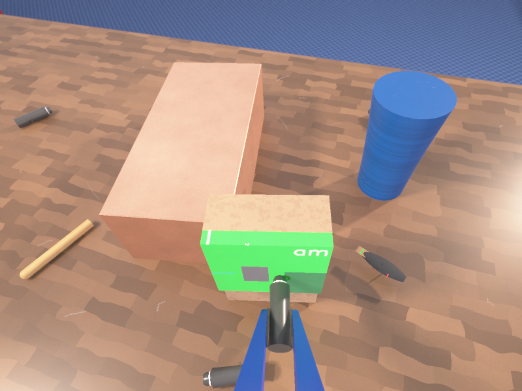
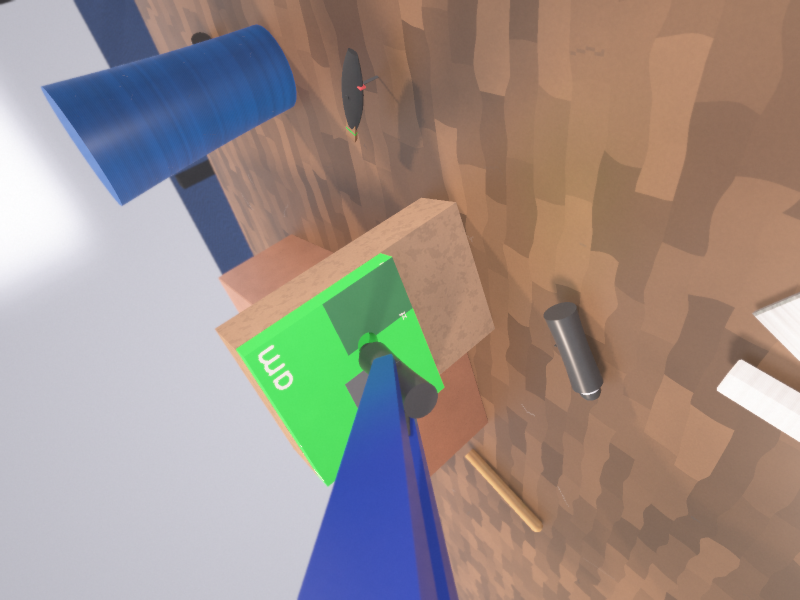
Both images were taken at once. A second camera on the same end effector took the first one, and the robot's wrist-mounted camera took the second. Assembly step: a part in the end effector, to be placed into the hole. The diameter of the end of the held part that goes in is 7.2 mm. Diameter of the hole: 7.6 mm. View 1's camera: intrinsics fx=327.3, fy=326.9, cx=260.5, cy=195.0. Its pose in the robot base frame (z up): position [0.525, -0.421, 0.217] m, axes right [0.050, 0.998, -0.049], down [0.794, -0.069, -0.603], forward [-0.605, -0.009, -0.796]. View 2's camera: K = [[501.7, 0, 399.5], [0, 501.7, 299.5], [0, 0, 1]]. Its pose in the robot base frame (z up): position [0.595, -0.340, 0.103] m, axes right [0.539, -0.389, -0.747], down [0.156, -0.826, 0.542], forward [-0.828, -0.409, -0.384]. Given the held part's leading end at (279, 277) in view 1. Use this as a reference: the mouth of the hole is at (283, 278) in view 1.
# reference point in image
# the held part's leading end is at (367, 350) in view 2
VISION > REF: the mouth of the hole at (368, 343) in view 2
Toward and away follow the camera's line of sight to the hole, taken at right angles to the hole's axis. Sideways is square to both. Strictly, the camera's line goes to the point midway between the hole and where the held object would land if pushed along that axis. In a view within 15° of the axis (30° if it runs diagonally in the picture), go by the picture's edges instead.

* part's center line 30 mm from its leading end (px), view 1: (279, 337)
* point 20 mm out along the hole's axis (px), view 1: (282, 317)
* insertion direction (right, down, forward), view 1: [0.05, -0.80, 0.60]
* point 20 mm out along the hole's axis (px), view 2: (403, 364)
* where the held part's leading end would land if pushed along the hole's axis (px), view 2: (366, 350)
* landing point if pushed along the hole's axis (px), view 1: (279, 276)
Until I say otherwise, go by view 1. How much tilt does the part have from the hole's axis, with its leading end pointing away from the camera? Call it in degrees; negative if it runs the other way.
7.6
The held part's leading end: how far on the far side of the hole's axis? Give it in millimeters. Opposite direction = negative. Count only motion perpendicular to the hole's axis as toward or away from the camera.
-2
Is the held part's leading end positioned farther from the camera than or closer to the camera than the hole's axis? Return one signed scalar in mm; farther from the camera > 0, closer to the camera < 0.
-2
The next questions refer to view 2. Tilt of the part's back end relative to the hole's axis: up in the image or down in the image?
down
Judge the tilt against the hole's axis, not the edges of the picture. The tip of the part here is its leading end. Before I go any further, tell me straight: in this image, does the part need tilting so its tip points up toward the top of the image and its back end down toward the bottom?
No
